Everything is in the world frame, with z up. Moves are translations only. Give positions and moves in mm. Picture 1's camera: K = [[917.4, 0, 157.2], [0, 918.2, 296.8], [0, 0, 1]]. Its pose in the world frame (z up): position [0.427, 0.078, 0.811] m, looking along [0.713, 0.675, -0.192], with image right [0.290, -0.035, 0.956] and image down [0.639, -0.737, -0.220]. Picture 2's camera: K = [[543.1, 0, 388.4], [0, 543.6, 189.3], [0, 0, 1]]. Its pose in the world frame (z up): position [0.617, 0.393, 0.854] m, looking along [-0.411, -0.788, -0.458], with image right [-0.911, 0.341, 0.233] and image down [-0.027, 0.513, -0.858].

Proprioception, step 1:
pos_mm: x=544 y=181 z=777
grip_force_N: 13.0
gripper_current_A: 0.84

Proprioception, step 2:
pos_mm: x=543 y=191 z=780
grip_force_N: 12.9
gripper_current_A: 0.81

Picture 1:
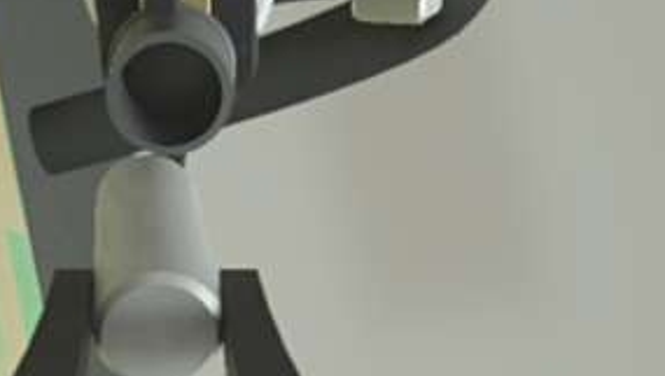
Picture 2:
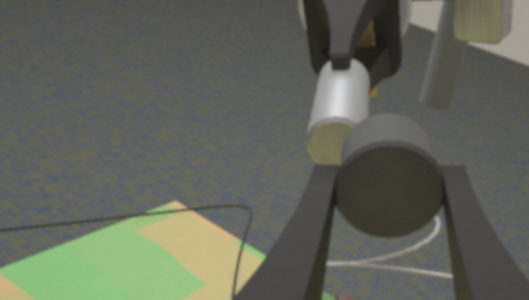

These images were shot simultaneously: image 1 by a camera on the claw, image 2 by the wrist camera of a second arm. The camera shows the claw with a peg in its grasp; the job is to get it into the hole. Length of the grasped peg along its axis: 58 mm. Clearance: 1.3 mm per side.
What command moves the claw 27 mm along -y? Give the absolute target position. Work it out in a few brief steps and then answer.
Now at x=543 y=191 z=780
Move by x=0 y=-27 z=0
x: 543 + 0 = 543
y: 191 - 27 = 164
z: 780 + 0 = 780
Answer: x=543 y=164 z=780
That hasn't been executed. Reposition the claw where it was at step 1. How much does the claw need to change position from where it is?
x=1 y=-10 z=-3
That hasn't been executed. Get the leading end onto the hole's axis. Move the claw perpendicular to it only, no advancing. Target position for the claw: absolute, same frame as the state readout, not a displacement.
x=529 y=196 z=789
